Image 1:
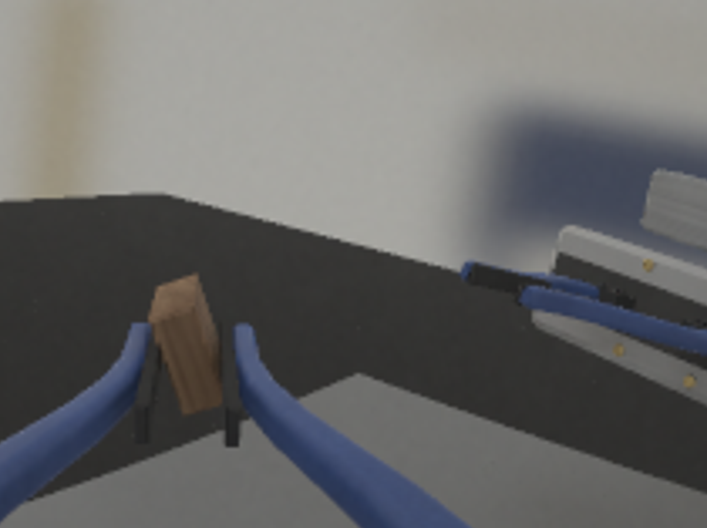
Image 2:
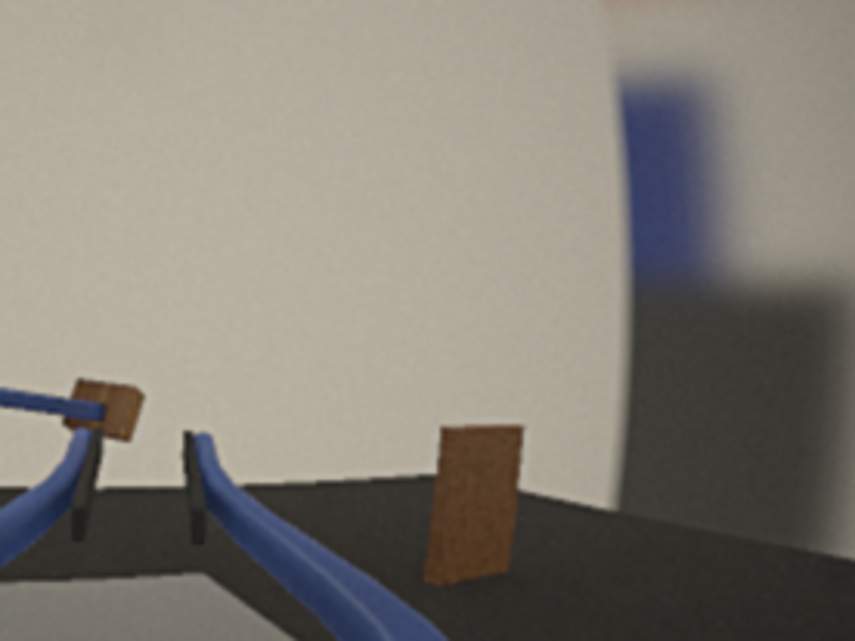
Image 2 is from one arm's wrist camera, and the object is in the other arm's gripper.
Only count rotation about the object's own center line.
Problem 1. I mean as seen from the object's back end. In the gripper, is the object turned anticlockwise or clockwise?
anticlockwise
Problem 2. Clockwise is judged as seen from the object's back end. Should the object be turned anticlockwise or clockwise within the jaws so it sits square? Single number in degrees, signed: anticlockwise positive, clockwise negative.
-19.8
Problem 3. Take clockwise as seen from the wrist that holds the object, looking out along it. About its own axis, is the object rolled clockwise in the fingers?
no
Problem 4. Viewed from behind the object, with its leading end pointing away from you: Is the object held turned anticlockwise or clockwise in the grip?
anticlockwise
